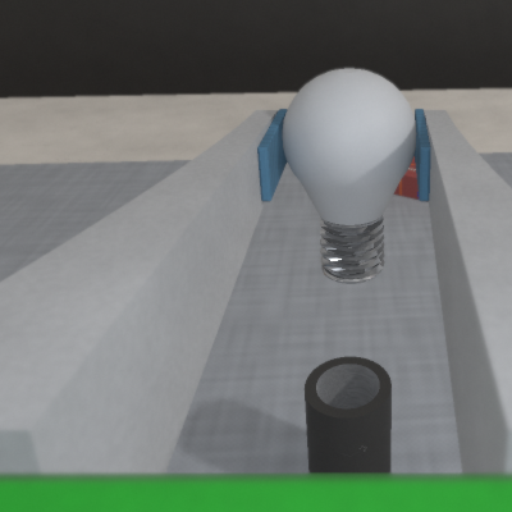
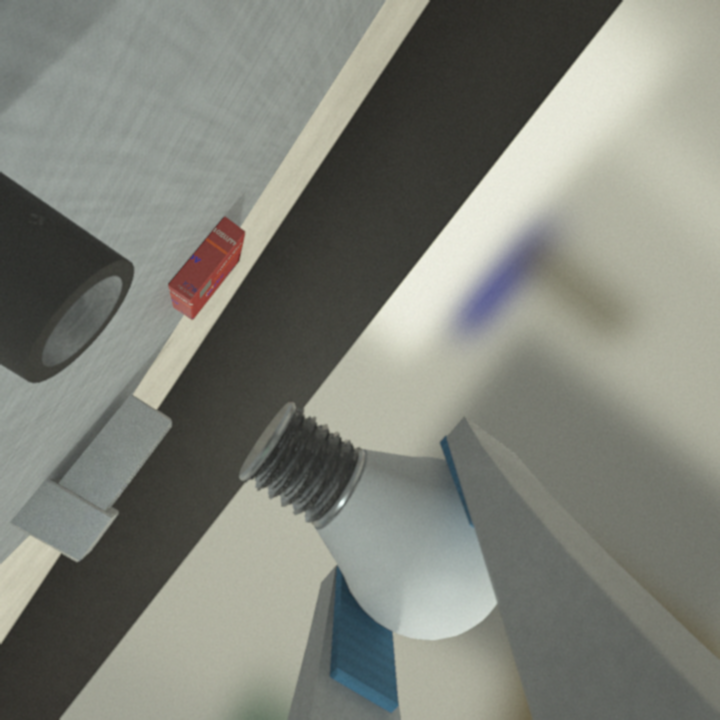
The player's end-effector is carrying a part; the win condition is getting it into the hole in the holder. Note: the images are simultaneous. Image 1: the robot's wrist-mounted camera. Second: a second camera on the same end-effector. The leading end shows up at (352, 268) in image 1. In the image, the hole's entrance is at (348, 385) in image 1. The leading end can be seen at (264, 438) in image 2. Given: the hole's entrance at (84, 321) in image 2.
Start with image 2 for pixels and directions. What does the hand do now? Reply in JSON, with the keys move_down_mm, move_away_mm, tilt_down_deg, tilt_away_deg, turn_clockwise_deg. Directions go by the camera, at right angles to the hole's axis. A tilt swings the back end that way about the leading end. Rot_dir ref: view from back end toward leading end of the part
{"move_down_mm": 0.1, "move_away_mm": -3.5, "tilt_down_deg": 0, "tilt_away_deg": 0, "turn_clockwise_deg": 0}
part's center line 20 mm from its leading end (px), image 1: (350, 183)
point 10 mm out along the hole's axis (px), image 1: (347, 348)
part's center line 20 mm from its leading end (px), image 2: (371, 508)
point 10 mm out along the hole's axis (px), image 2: (150, 364)
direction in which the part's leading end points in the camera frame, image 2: [-0.80, -0.57, -0.17]
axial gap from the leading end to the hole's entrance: 28.7 mm
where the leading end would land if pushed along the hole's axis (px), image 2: (91, 324)
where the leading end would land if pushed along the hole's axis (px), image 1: (355, 375)
